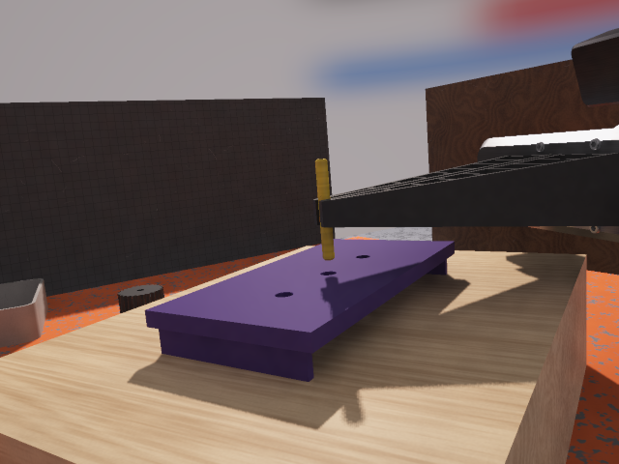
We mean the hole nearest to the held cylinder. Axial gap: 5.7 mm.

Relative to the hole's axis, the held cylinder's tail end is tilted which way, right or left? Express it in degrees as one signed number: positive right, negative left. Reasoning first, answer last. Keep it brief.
Bottom at (328, 259)
30 mm back along its center line: (323, 186)
If it were straight, that would be at (323, 186)
The difference has a component of 0.2 px left
At about 2.48 px/mm, that's 0.2 / 2.48 = 0.1 mm
Its tail end leans asin(0.1 / 30) = 0° that way
Answer: 0
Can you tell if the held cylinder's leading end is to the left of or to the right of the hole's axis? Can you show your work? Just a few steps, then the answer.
Bottom at (328, 259), hole at (328, 273)
Gap along the axis ≈ 5.7 mm
Pushed straight in, it lands at (329, 273)
Its miss has a component of 1.5 px right
Scale that way ≈ 2.42 px/mm
Offset = 1.5 / 2.42 = 0.6 mm
Answer: right
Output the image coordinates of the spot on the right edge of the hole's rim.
(336, 272)
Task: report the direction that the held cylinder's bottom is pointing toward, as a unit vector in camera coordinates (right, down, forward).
[0.08, 0.98, 0.15]
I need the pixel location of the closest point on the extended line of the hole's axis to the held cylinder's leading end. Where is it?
(327, 259)
